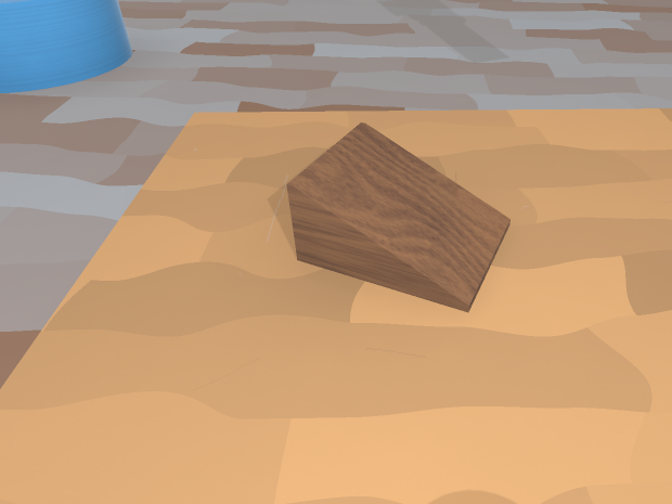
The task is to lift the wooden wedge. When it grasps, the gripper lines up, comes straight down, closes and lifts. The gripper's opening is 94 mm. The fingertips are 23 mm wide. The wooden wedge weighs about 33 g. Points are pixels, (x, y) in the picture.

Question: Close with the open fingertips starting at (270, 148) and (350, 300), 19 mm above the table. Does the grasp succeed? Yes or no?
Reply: No
